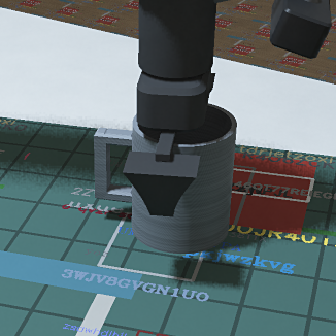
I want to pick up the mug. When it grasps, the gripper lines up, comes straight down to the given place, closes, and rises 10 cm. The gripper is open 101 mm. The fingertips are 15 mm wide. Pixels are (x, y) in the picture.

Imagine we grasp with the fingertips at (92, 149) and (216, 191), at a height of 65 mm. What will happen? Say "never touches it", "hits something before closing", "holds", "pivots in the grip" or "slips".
hits something before closing
